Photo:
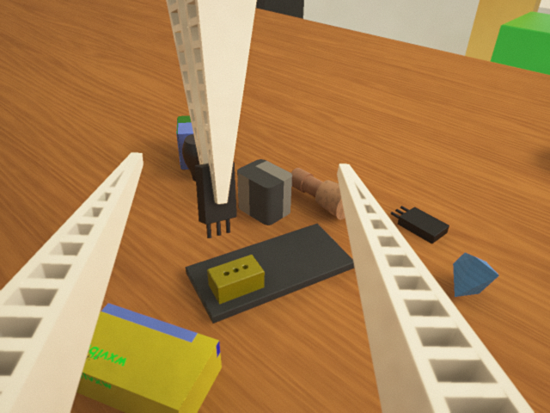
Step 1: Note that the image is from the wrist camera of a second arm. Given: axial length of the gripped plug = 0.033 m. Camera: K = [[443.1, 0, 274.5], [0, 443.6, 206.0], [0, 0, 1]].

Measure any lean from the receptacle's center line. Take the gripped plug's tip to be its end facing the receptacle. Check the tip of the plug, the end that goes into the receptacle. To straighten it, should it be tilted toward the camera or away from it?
Away from it
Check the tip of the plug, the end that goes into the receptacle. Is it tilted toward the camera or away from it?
Toward the camera
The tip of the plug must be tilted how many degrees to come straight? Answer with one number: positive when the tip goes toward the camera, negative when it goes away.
-20°
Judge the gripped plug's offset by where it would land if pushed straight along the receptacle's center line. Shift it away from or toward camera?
Away
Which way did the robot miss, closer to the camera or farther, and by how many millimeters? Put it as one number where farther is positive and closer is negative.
-3.0 mm
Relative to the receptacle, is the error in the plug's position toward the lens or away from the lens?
Toward the lens
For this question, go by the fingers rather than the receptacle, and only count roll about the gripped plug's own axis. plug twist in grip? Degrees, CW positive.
-12°
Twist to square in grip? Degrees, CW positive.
+12°
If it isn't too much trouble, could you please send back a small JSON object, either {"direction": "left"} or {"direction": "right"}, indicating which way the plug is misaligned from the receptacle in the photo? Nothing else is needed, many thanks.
{"direction": "left"}
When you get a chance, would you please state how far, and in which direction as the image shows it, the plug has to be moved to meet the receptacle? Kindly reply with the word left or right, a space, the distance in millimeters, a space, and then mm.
right 6.8 mm
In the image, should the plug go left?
No
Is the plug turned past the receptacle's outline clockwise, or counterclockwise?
counterclockwise
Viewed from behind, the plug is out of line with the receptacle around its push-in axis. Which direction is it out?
Counterclockwise
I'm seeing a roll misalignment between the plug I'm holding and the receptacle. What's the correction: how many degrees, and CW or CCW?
12° CW
